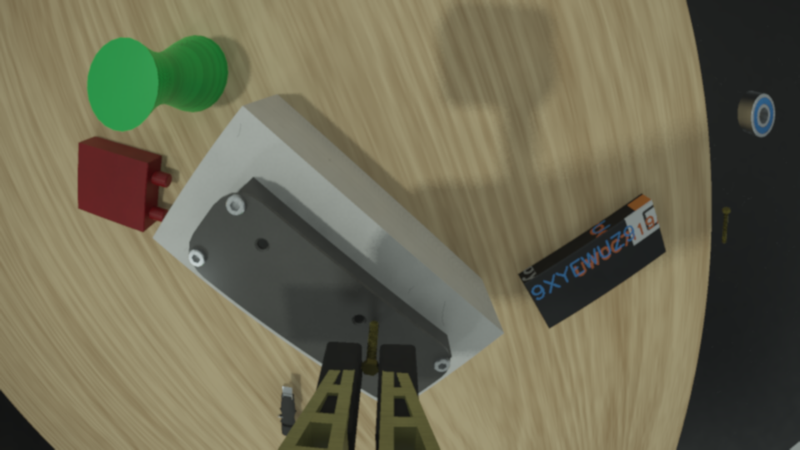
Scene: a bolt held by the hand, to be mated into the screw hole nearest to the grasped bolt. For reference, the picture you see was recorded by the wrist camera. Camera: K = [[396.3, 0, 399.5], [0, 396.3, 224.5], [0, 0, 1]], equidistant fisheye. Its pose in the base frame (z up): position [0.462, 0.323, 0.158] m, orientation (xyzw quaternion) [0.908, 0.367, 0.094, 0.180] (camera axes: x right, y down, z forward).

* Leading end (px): (374, 324)
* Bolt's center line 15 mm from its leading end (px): (371, 353)
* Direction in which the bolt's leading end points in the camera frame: [-0.01, -0.35, 0.94]
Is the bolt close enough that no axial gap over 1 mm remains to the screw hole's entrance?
Yes
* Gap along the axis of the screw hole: 1 mm
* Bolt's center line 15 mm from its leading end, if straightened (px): (373, 355)
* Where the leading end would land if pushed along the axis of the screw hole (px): (374, 322)
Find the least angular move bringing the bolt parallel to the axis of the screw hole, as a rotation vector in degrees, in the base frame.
[1, 3, 0]
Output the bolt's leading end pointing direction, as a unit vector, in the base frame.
[0.06, -0.02, -1.00]
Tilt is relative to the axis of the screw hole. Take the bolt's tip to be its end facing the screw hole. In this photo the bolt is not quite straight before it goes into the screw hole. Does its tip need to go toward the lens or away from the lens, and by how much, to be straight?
Toward the lens, 3°
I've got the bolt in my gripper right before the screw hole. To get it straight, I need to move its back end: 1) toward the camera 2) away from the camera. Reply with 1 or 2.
2
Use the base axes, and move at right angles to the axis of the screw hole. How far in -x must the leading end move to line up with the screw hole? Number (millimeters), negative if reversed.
4
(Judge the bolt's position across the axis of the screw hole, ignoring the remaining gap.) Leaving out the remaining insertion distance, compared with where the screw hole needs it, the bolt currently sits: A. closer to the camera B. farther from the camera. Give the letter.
B
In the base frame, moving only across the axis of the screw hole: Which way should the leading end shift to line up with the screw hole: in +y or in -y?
-y
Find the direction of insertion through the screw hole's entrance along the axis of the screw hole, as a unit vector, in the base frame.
[0.00, 0.00, -1.00]
